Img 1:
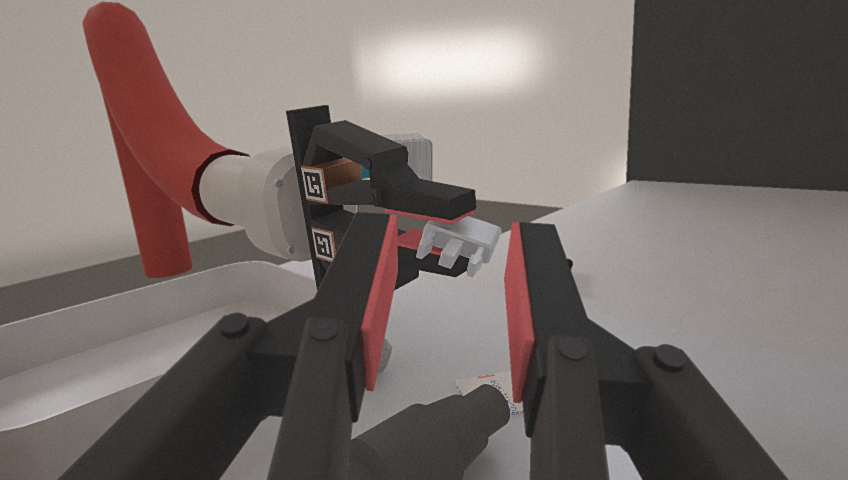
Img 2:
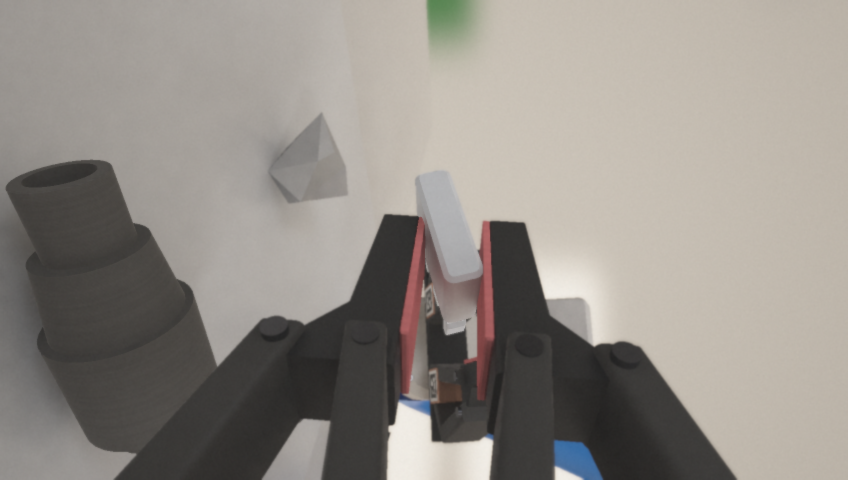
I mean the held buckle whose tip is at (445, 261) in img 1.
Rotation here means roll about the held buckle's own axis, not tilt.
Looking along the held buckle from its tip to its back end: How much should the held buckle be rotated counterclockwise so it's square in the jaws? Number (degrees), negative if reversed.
19
